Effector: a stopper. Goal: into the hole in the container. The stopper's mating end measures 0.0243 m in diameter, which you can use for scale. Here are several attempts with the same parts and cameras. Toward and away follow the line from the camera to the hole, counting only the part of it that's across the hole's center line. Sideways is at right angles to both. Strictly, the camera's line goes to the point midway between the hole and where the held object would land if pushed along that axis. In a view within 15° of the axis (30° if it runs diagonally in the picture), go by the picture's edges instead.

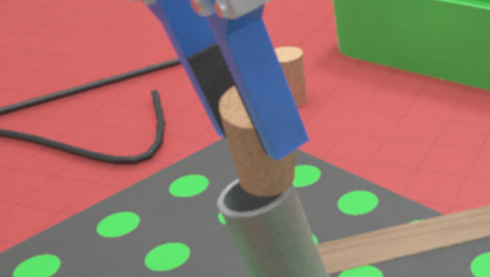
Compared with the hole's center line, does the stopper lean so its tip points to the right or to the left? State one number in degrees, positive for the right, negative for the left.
-9
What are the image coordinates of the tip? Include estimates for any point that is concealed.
[267, 175]
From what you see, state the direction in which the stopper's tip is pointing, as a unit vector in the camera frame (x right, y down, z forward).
[-0.06, 0.67, 0.74]

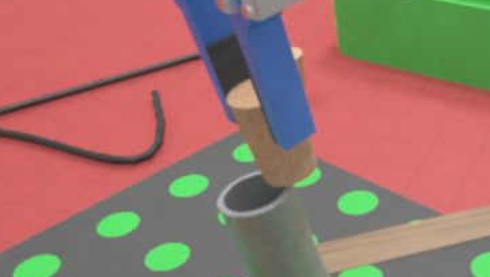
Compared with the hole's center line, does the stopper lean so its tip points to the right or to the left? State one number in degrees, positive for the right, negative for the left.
0
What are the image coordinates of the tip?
[290, 170]
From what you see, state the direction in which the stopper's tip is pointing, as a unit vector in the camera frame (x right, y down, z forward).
[0.19, 0.79, 0.59]

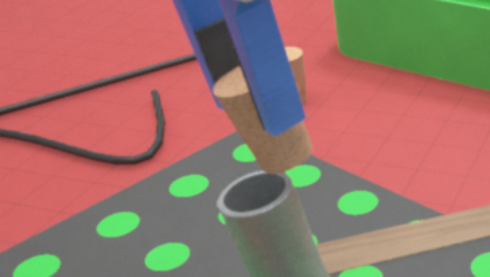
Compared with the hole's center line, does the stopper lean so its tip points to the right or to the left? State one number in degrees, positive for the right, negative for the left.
6
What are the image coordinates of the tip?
[287, 156]
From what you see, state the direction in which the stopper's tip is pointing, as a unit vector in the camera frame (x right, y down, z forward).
[0.30, 0.76, 0.58]

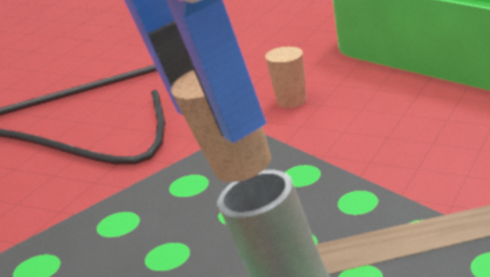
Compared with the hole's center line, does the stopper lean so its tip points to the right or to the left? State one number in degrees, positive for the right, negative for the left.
0
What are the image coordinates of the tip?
[243, 165]
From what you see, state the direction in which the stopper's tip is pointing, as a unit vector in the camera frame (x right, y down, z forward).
[0.19, 0.79, 0.59]

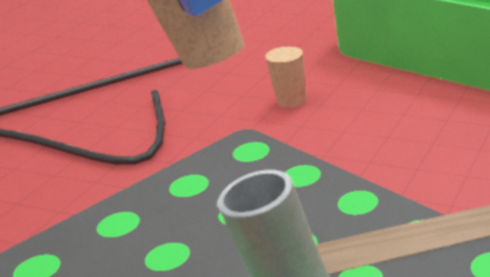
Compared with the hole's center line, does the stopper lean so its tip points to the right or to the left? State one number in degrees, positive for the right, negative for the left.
3
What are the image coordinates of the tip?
[214, 55]
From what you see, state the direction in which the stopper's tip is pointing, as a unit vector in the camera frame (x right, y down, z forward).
[0.27, 0.82, 0.50]

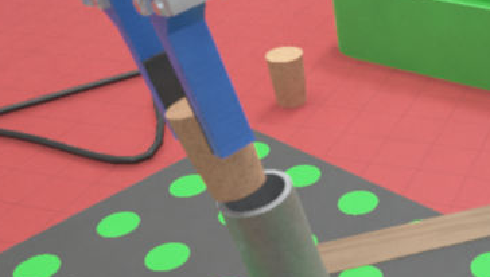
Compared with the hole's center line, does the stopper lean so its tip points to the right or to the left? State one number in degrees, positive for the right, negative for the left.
2
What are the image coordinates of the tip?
[239, 186]
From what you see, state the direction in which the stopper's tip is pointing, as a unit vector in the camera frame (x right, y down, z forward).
[0.26, 0.83, 0.50]

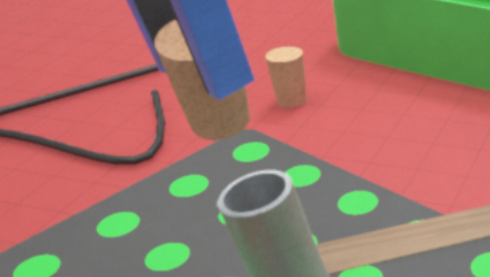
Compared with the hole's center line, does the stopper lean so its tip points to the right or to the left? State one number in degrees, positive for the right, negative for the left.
-4
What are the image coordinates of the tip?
[220, 119]
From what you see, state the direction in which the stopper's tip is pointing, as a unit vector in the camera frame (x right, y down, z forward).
[0.02, 0.67, 0.74]

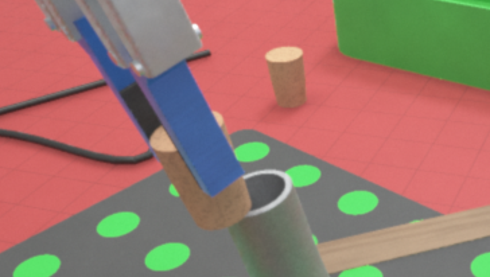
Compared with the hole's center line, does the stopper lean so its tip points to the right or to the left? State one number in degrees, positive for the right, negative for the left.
0
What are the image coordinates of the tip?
[223, 211]
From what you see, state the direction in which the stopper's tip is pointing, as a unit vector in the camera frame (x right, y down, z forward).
[0.18, 0.78, 0.59]
